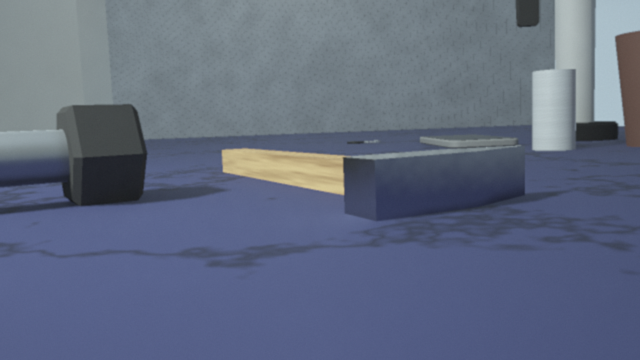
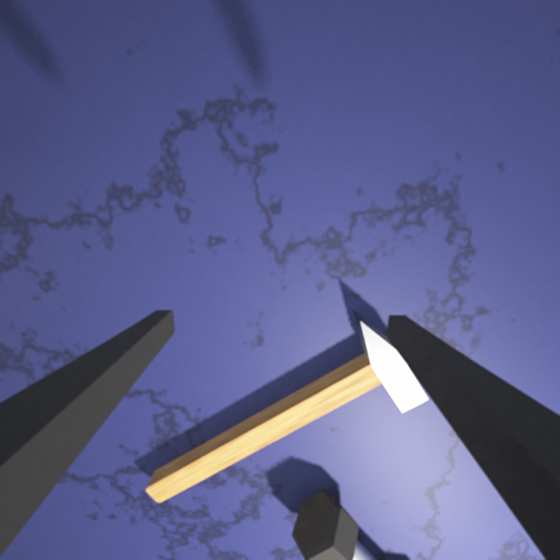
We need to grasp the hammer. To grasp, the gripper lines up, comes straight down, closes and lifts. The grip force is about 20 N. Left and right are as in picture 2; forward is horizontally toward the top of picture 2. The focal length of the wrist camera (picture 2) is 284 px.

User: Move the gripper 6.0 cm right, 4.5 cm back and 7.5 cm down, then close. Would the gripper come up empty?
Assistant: No

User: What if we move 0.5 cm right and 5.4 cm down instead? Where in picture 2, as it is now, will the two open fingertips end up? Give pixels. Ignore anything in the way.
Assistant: (215, 285) and (365, 288)

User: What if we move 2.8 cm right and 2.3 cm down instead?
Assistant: (245, 302) and (426, 306)

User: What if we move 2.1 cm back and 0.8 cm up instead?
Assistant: (172, 373) and (388, 378)

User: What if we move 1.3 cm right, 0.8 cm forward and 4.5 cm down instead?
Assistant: (223, 276) and (383, 279)
